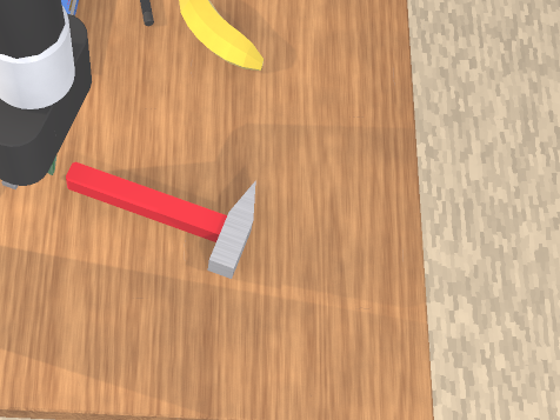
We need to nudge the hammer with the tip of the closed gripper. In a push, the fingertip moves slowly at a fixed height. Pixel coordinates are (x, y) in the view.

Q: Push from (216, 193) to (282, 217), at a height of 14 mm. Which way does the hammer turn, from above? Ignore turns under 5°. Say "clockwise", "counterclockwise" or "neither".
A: clockwise
